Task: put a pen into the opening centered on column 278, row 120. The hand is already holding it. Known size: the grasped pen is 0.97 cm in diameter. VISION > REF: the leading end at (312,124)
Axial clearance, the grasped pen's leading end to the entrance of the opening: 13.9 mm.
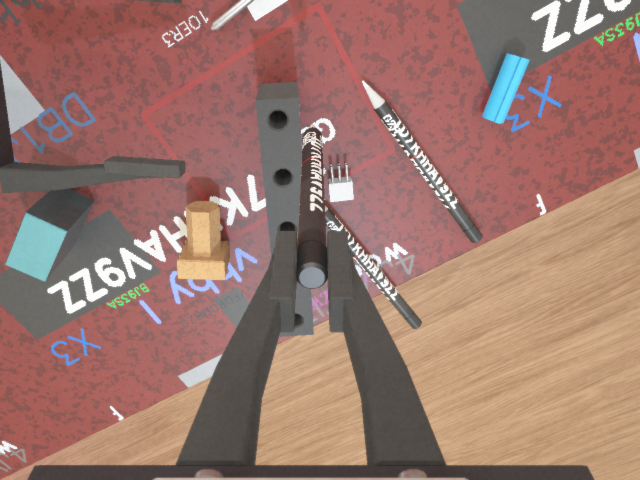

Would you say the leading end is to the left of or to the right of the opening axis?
right
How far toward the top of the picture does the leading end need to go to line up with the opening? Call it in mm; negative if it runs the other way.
-0.9
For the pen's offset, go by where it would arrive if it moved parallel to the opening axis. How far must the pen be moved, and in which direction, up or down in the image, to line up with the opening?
0.9 mm down
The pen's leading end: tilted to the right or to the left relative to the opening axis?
right
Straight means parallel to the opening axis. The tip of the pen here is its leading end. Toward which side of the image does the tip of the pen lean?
Right
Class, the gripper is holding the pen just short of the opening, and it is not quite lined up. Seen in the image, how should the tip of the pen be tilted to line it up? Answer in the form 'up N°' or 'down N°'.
down 4°
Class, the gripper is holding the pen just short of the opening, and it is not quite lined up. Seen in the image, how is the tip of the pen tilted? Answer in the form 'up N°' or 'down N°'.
up 4°
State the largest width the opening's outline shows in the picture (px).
19
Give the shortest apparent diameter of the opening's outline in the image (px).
19
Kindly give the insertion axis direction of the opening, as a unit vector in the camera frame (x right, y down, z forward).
[-0.04, -0.45, 0.89]
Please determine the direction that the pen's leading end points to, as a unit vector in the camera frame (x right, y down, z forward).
[0.00, -0.51, 0.86]
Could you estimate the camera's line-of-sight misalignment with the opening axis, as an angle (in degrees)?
14
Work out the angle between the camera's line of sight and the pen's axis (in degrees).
18
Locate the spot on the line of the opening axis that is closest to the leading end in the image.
(277,126)
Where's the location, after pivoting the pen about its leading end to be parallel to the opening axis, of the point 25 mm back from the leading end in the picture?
(314,136)
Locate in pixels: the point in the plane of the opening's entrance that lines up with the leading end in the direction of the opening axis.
(311,118)
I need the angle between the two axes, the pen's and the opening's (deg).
4
